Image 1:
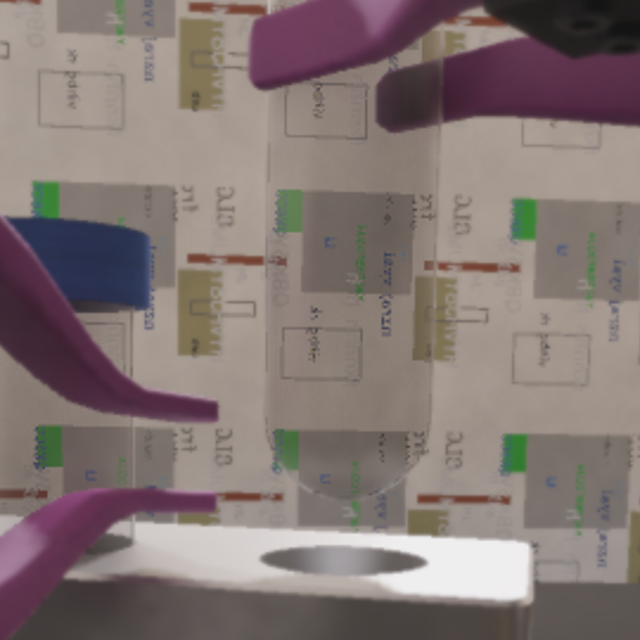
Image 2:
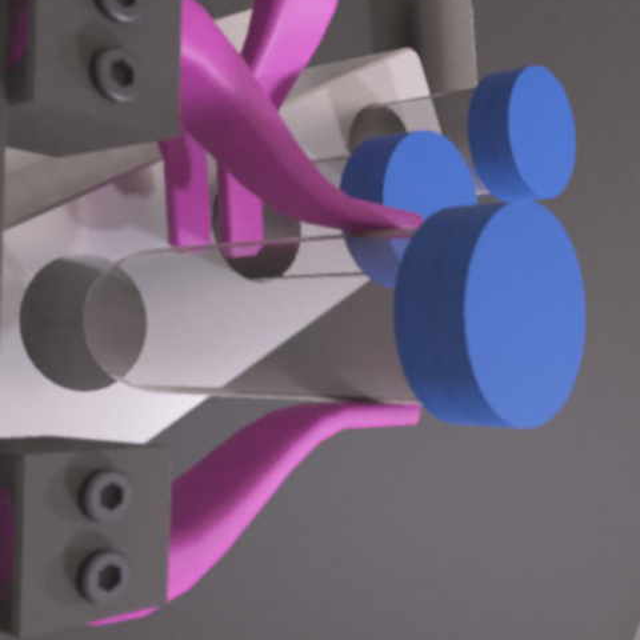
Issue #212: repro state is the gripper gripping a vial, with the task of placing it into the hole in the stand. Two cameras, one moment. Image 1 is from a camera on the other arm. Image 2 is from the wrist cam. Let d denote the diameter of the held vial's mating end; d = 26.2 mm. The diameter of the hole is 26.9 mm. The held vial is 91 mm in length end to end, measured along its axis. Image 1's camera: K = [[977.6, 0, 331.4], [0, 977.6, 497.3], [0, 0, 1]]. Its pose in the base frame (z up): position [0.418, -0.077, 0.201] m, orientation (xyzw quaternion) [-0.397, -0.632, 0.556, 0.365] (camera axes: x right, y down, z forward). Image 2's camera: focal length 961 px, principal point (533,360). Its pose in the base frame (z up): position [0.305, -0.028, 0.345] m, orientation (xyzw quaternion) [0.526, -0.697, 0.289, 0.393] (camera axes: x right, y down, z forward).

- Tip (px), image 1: (345,498)
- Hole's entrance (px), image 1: (344,559)
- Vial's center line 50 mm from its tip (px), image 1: (352,168)
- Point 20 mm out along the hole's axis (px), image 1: (346,432)
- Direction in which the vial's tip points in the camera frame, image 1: [-0.02, 0.99, 0.11]
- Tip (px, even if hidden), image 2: (118,322)
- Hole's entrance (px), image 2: (86,322)
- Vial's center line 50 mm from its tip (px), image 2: (312,318)
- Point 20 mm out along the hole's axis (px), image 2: (153,321)
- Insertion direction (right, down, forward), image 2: [-0.85, -0.01, 0.52]
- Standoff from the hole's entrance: 0.0097 m
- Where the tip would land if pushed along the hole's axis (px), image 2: (86,322)
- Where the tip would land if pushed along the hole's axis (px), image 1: (344,559)
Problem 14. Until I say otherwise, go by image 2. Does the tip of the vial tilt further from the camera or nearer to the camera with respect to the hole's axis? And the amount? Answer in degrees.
0°
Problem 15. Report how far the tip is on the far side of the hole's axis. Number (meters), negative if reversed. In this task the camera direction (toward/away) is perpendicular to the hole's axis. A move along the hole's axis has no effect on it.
0.0000
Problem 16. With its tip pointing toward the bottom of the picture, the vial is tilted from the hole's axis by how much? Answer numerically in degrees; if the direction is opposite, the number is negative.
0
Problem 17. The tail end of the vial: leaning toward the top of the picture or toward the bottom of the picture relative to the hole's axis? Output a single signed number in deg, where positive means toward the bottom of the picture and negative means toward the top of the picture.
0
